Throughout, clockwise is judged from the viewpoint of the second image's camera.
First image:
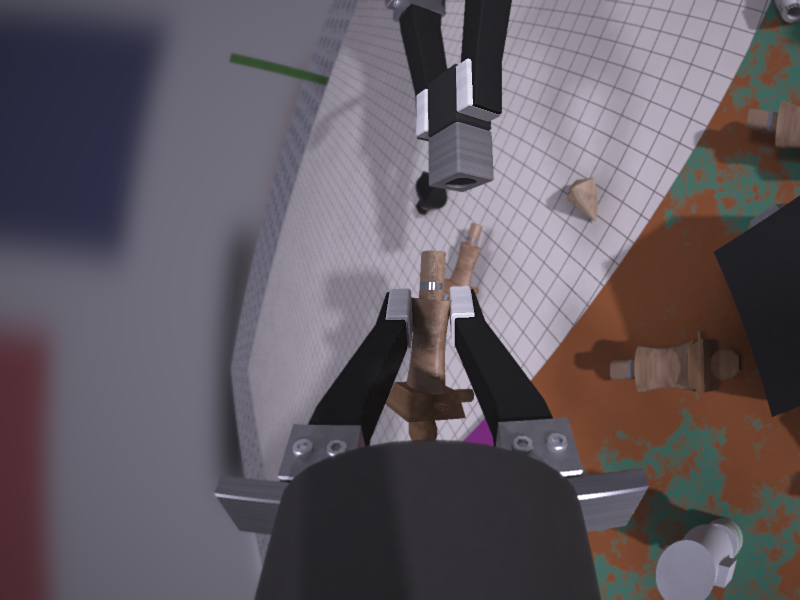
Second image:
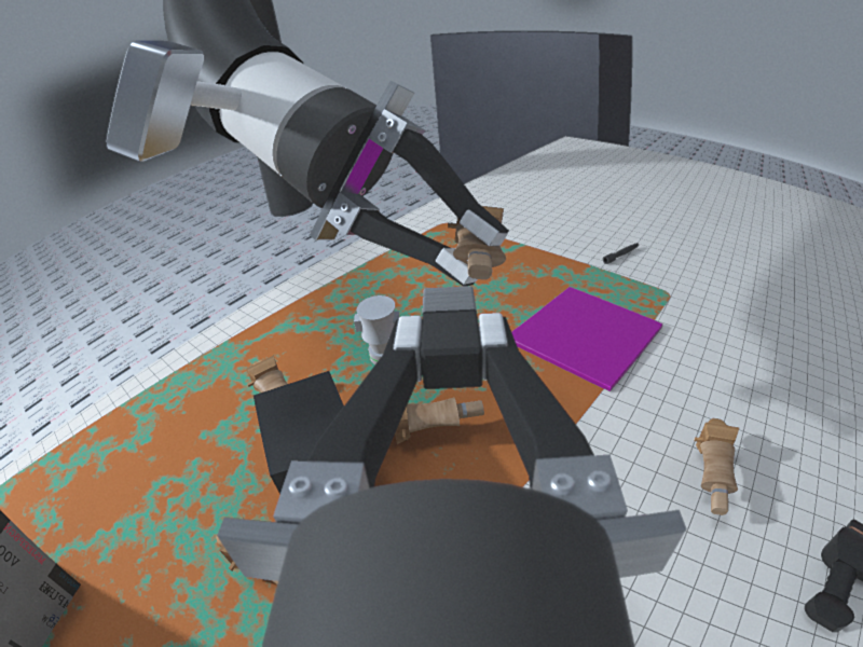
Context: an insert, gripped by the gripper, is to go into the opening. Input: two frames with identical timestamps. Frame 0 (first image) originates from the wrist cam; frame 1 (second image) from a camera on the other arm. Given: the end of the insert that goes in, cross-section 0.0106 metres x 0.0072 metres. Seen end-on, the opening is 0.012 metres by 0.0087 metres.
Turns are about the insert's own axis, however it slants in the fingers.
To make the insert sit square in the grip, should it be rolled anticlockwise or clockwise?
clockwise
